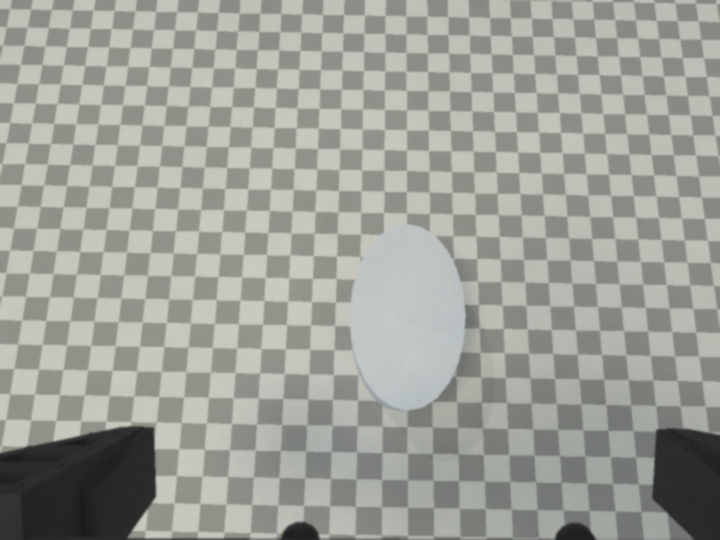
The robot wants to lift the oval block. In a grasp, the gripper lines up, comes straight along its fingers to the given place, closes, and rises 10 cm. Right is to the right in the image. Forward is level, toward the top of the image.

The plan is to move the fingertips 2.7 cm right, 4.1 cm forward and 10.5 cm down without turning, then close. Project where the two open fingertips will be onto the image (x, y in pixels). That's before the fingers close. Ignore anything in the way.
[320, 334] and [578, 335]

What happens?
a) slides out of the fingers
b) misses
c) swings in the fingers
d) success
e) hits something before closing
d

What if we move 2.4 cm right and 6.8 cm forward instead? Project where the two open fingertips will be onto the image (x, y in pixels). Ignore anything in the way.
[282, 161] and [718, 163]

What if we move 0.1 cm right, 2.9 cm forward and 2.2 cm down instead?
[199, 338] and [601, 340]

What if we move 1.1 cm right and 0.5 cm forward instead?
[212, 434] and [703, 436]
